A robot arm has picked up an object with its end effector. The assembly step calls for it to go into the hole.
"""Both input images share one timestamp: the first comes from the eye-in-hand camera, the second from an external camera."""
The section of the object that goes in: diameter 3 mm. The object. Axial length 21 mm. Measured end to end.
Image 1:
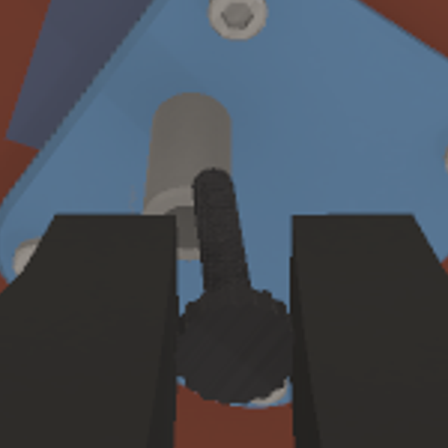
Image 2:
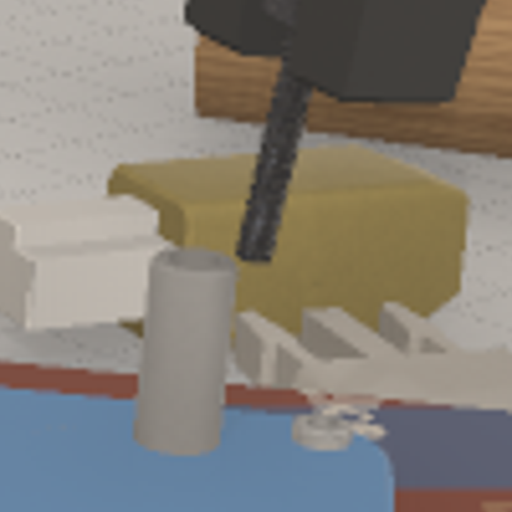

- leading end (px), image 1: [212, 185]
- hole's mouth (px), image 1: [186, 227]
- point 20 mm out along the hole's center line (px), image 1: [176, 416]
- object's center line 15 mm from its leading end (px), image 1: [229, 299]
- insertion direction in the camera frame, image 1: [0.00, -0.38, 0.93]
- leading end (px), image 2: [252, 258]
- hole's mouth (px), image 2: [194, 259]
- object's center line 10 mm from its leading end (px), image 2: [282, 132]
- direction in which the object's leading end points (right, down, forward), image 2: [-0.23, 0.94, 0.27]
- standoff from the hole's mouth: 0 mm
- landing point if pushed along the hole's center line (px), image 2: [252, 262]
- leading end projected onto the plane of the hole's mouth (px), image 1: [212, 182]

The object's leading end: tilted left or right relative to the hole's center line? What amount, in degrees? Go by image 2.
left, 7 degrees

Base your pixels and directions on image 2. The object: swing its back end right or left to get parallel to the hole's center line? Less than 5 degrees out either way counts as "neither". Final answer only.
left

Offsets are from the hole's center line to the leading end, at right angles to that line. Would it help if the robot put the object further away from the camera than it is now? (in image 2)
No

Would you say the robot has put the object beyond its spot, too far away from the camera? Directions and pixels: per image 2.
Yes
